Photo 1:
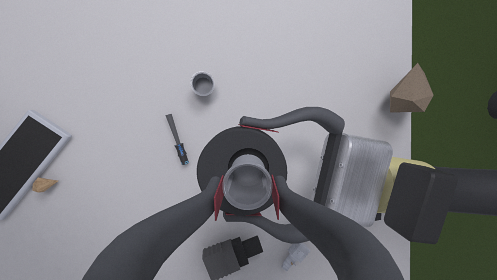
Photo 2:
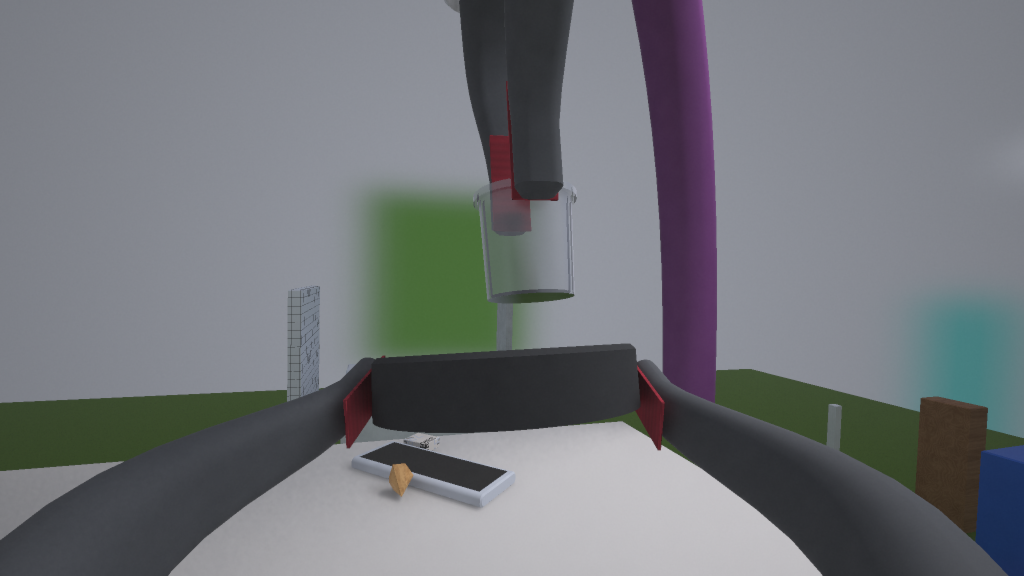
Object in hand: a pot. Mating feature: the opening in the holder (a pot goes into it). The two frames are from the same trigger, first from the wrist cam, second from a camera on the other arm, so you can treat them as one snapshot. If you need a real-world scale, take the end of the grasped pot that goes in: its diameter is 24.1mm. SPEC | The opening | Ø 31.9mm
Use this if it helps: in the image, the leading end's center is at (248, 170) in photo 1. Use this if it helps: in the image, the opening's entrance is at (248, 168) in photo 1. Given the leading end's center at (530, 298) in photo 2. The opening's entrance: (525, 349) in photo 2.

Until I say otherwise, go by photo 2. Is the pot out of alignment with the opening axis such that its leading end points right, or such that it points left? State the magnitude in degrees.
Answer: 0.0°
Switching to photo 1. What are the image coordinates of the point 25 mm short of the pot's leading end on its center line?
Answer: (247, 184)
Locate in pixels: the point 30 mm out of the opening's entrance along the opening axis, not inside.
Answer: (248, 182)
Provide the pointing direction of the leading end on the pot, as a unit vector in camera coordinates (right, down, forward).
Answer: [-0.01, -0.19, 0.98]
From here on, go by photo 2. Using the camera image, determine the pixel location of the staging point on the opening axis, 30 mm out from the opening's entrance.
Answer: (519, 241)
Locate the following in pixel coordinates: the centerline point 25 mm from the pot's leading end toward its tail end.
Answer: (525, 210)
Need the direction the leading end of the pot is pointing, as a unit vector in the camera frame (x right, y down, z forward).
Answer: [0.06, 0.99, -0.12]
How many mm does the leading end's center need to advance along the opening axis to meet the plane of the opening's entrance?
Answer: 13.9 mm
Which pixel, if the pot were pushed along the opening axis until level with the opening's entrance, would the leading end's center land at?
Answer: (534, 348)
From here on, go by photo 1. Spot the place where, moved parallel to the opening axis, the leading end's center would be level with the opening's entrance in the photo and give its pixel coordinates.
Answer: (248, 165)
